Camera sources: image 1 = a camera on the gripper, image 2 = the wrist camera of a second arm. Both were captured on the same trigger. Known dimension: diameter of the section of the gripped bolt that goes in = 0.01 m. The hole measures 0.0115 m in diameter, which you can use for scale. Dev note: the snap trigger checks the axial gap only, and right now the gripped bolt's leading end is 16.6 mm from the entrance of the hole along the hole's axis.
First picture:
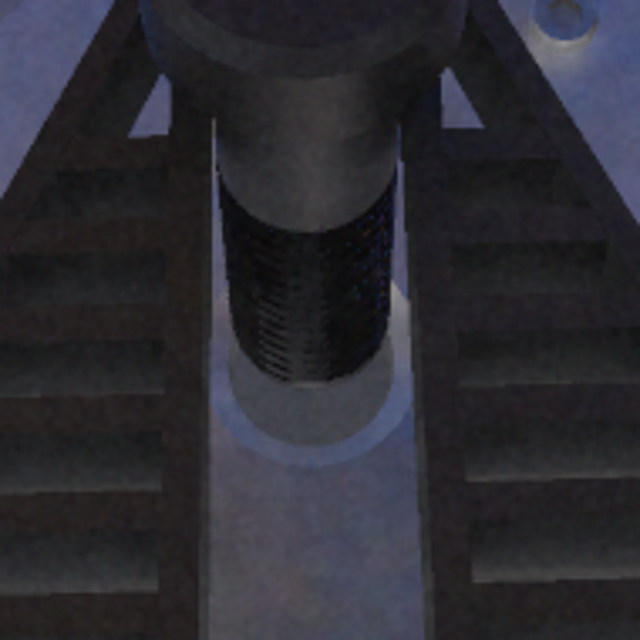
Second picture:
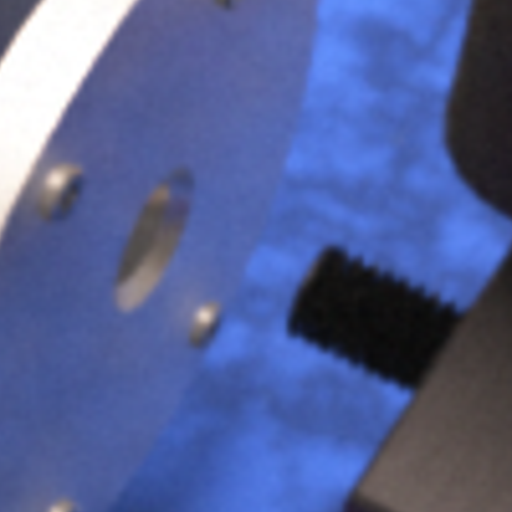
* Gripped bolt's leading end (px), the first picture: (310, 314)
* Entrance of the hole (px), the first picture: (310, 353)
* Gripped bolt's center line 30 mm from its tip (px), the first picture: (305, 88)
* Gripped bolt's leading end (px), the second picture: (309, 289)
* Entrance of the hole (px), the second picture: (154, 239)
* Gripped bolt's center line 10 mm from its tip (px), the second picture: (404, 335)
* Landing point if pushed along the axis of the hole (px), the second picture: (154, 218)
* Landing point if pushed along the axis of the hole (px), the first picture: (313, 400)

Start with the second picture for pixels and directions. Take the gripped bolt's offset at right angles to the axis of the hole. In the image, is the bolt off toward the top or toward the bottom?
Top

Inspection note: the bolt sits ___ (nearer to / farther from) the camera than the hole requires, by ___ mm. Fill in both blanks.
Nearer to, 2.7 mm

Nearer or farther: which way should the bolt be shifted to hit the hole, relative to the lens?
Farther
